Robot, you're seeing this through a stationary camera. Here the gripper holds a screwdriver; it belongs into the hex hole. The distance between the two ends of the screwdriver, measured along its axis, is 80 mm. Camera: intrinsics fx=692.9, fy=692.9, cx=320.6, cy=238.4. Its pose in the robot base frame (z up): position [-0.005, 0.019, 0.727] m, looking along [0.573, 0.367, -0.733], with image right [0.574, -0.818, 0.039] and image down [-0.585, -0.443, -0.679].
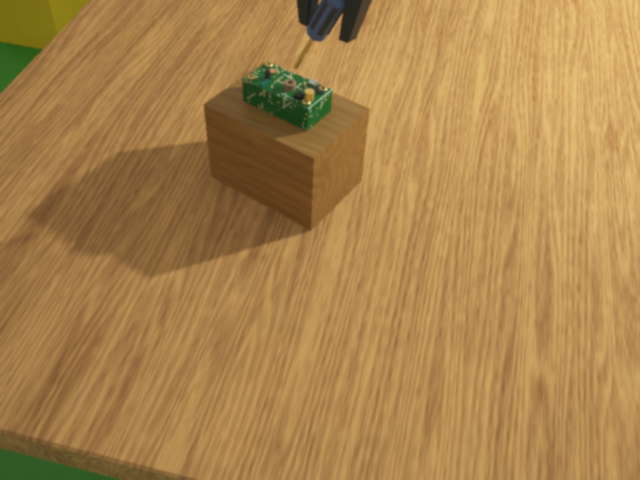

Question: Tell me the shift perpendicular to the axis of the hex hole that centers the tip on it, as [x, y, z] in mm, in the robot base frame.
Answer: [-4.7, 1.8, 0.0]
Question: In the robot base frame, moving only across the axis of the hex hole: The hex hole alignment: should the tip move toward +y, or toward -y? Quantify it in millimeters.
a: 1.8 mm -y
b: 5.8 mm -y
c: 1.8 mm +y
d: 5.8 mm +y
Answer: c
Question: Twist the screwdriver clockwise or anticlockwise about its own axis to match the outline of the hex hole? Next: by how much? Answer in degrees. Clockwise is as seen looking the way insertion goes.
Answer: Can't tell exactly from this view: somewhere between 36 degrees clockwise and 43 degrees anticlockwise. A closer look or another angle would help.
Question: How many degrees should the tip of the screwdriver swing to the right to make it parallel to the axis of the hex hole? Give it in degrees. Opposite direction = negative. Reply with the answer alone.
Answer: 21
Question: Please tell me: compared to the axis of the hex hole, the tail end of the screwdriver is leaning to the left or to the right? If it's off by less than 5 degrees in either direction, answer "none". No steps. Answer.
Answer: right
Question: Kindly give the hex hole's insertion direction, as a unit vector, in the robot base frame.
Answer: [0.00, 0.00, -1.00]
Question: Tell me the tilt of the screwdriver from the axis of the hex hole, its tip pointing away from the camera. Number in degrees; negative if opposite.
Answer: 16
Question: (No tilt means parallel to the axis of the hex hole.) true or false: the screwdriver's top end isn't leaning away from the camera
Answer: true
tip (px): [295, 67]
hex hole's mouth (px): [289, 82]
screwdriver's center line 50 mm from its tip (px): [321, 24]
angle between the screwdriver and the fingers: 28 degrees
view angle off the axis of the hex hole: 56 degrees
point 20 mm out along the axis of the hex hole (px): [290, 60]
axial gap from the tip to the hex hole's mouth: 11.7 mm
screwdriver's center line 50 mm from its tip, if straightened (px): [296, 8]
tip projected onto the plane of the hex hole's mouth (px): [295, 80]
